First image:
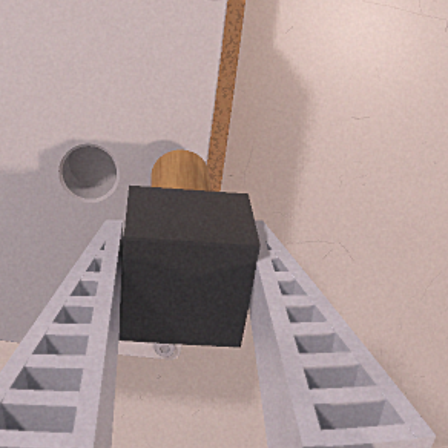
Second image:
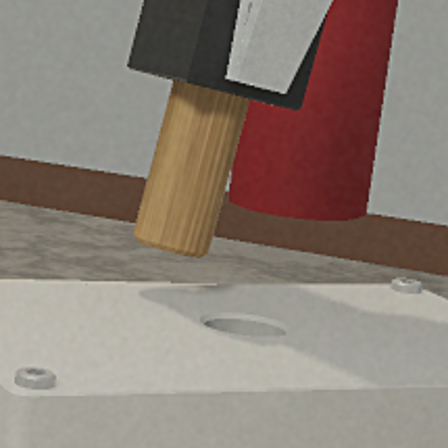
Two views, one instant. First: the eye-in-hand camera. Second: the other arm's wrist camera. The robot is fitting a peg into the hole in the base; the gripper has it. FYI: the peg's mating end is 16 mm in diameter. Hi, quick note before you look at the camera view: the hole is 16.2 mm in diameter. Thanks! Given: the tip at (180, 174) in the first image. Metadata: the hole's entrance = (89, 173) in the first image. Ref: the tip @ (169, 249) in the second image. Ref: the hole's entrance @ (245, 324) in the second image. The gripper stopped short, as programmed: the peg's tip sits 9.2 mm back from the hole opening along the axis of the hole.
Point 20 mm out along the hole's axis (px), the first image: (80, 194)
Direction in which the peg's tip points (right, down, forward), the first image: [0.00, -0.47, 0.89]
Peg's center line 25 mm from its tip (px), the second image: (200, 130)
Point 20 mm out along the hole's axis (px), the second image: (258, 224)
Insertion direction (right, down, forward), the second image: [-0.09, 0.96, 0.27]
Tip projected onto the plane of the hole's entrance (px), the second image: (164, 292)
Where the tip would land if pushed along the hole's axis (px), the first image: (179, 165)
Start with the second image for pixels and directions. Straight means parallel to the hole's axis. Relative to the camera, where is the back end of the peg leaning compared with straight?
Away from the camera
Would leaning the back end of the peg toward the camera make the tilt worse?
No
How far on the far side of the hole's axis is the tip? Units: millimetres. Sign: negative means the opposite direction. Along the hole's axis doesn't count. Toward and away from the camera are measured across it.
20.5
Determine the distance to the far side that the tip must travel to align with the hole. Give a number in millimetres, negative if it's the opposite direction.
-20.5
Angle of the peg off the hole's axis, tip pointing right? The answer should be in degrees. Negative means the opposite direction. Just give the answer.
-8
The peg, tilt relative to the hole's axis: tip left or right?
Left
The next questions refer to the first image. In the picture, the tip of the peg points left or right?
left
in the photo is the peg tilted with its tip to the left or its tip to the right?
left
